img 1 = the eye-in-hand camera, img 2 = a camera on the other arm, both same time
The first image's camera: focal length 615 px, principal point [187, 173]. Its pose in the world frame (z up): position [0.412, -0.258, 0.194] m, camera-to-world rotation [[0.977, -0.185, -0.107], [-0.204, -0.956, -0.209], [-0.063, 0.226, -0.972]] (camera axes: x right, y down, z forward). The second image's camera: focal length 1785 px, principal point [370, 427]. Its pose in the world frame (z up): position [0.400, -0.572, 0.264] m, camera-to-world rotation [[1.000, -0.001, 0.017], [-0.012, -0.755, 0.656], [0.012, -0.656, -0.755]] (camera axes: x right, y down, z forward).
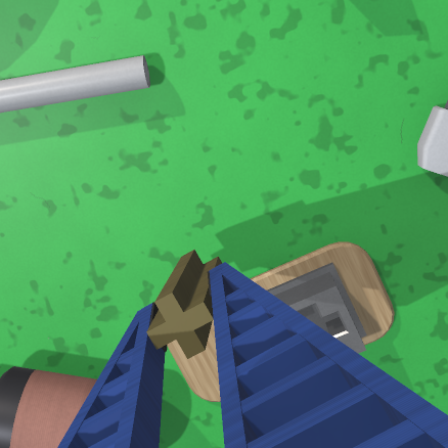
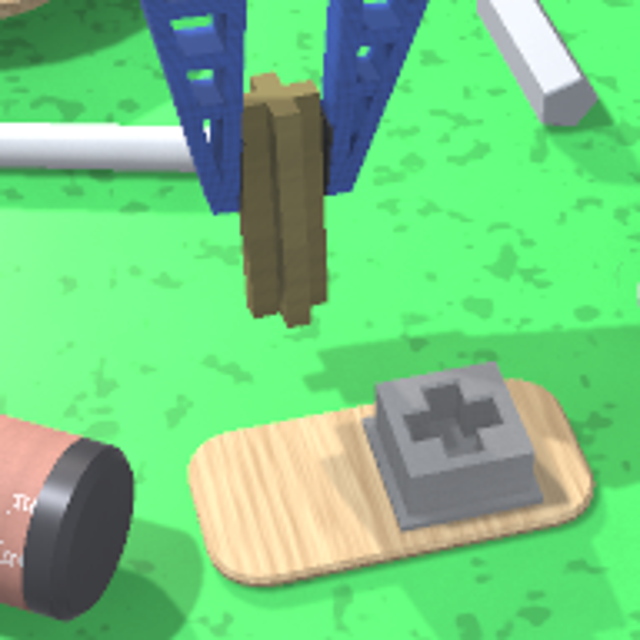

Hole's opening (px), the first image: [315, 333]
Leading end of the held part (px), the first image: [200, 274]
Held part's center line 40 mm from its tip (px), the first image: [183, 316]
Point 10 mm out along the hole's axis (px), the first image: [320, 349]
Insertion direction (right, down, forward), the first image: [0.06, -0.23, 0.97]
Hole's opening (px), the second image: [454, 417]
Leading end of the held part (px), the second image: [287, 304]
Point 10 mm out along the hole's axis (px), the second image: [456, 381]
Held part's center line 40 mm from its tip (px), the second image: [276, 125]
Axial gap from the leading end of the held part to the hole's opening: 3 mm
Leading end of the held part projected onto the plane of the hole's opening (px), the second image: [288, 314]
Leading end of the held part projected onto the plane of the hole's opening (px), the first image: [200, 270]
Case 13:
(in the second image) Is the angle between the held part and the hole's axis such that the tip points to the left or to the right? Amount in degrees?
Right, 2°
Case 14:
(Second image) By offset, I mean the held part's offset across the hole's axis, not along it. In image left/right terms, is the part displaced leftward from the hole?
Yes
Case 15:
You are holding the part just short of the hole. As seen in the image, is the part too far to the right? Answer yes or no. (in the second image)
No
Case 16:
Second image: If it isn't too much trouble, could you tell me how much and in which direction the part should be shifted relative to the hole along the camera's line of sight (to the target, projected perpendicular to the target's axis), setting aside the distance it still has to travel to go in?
26 mm toward the camera
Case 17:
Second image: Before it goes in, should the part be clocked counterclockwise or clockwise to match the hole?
clockwise
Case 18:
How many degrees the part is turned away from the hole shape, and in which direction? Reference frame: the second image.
4° counterclockwise
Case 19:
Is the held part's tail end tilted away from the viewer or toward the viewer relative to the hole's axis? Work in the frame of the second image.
Away
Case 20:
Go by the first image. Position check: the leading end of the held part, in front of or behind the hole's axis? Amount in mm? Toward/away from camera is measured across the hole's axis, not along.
In front, 24 mm
